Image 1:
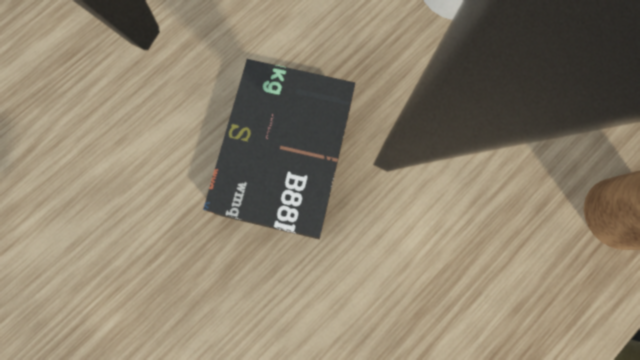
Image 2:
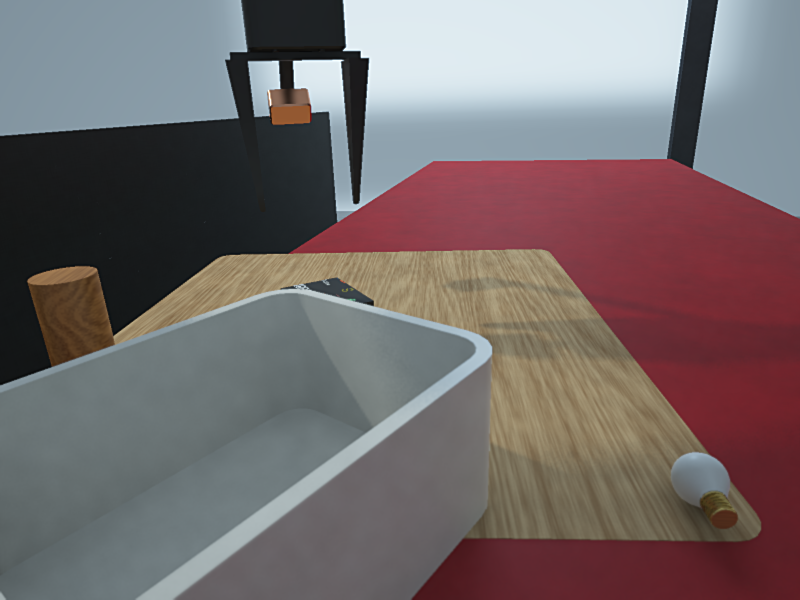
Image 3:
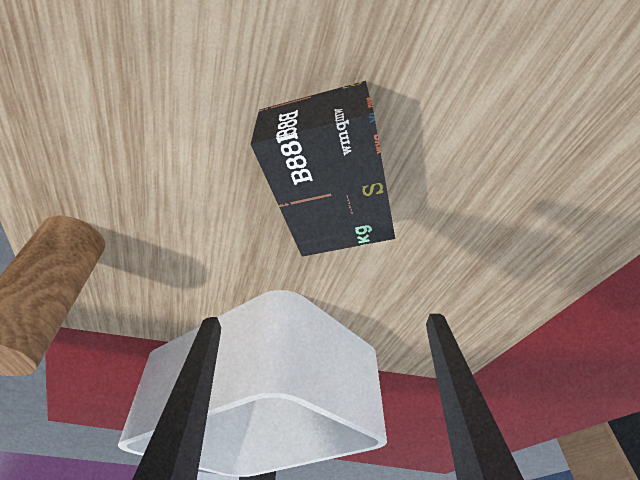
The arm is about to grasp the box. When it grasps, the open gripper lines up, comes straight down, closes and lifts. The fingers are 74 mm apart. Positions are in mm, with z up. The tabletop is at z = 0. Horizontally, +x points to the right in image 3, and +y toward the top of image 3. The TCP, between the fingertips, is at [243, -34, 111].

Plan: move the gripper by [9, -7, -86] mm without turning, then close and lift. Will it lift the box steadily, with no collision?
Yes

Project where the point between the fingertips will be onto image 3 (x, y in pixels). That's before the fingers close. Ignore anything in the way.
[337, 189]
